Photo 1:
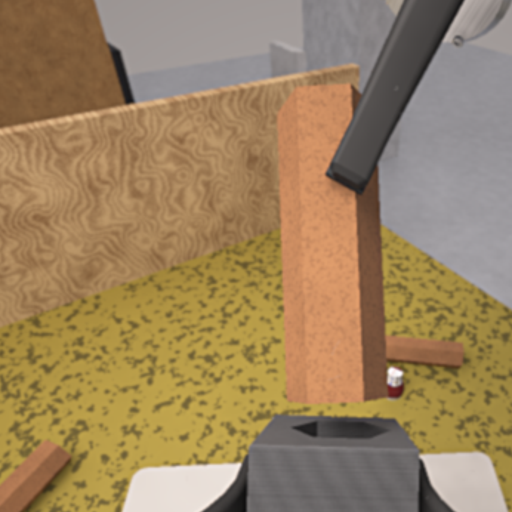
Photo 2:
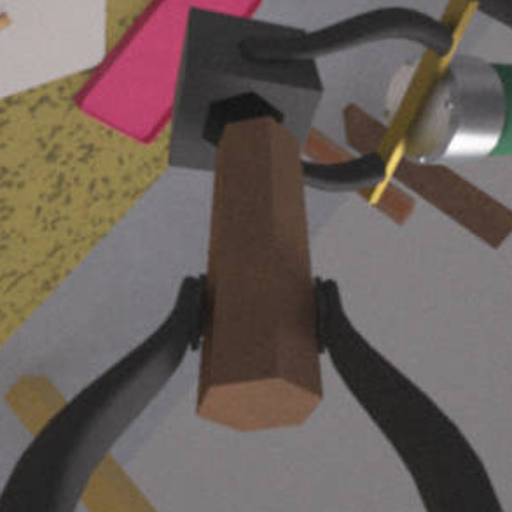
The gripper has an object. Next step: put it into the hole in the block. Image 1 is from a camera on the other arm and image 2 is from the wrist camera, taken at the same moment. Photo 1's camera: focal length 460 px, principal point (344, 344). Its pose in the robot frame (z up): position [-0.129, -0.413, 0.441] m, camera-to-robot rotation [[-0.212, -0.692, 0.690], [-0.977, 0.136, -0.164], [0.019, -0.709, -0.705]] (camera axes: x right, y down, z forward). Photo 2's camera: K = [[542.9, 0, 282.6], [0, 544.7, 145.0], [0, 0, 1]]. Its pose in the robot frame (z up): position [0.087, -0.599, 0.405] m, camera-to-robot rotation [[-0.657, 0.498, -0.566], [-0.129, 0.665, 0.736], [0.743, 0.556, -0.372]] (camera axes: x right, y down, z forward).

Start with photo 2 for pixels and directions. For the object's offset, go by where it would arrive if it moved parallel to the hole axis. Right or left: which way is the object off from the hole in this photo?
It's off to the right.
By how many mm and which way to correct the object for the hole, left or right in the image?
5.0 mm left
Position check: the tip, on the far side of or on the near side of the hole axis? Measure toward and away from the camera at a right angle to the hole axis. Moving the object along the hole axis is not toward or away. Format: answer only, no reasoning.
far side
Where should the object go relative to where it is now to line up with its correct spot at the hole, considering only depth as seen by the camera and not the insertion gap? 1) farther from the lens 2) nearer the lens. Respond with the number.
2
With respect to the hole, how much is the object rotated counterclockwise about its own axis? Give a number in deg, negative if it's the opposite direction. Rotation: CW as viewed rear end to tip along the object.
-2
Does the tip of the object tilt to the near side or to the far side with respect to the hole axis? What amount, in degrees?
3° to the near side
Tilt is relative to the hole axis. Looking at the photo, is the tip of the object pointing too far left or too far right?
It's pointing too far right.
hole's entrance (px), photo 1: (340, 428)
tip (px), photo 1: (337, 399)
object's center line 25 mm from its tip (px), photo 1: (334, 327)
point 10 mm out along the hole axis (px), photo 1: (341, 401)
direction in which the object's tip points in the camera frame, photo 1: [0.04, 1.00, -0.04]
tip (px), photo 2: (257, 148)
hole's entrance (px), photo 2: (243, 126)
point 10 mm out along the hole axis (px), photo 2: (244, 141)
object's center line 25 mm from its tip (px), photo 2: (257, 193)
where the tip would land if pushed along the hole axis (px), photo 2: (255, 131)
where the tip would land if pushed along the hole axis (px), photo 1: (336, 431)
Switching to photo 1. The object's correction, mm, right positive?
1.5 mm
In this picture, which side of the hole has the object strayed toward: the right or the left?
It has strayed toward the left.
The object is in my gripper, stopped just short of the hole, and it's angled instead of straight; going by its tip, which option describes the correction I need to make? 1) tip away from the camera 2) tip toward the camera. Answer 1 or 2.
1
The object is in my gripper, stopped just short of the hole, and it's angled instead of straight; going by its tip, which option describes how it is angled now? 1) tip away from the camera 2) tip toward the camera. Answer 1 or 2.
2
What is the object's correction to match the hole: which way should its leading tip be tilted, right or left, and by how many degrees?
Left, 4 degrees
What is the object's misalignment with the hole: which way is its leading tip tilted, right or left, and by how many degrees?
Right, 4 degrees
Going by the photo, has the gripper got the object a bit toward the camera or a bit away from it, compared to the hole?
A bit toward the camera, 5.7 mm.
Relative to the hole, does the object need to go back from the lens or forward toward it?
Back from the lens, 5.7 mm.
